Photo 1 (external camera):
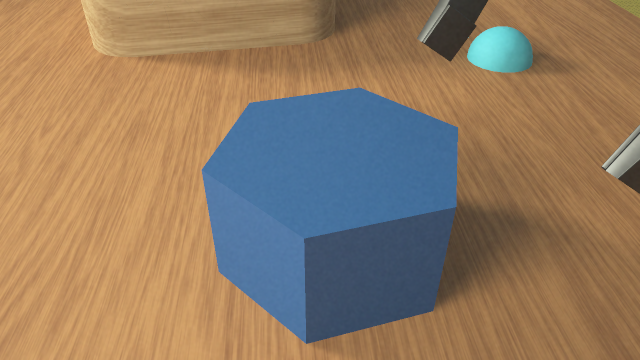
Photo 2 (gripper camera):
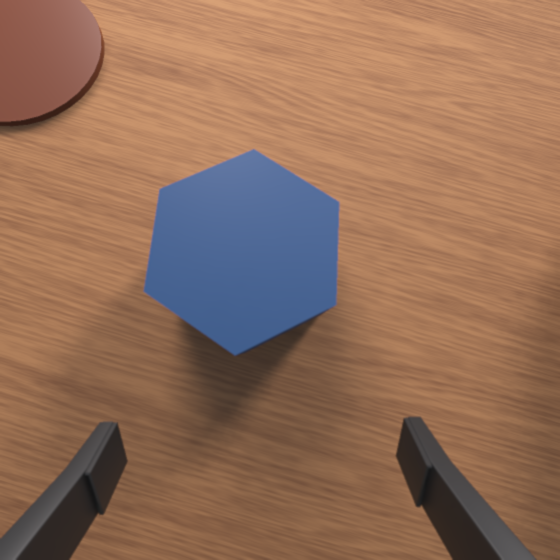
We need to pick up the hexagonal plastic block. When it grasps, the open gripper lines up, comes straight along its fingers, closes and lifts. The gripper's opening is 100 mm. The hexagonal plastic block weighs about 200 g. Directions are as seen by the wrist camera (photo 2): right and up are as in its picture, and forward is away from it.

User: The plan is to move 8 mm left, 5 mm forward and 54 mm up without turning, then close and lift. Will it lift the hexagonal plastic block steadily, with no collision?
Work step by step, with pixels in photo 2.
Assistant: Open fingertips: (108, 291) and (372, 290)
Their height above the table: 49 mm
Way in: clear.
The fingers overlap it by 2 mm from their tips.
They meet a corner or a slope.
That's too steep for friction to hold.
Answer: No.
